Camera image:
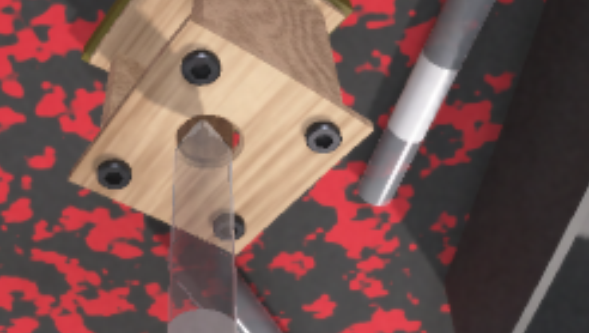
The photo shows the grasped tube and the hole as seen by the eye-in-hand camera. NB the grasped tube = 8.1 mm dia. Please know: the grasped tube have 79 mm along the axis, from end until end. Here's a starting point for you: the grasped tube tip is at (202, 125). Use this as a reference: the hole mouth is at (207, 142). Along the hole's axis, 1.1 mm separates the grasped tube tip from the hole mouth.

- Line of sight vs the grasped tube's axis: 37.4°
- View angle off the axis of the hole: 38.6°
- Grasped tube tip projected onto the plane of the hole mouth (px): (202, 121)
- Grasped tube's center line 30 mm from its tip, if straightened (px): (202, 271)
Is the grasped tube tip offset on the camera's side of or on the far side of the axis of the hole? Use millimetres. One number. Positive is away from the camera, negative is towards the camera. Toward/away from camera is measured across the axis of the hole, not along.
-4.1
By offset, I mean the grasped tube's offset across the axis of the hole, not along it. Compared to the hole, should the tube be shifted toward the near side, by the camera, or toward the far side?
Toward the far side, 4.1 mm.
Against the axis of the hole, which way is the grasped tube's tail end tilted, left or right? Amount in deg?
0.0°
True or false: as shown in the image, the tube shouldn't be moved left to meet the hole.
True
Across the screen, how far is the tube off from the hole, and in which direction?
0.7 mm to the left
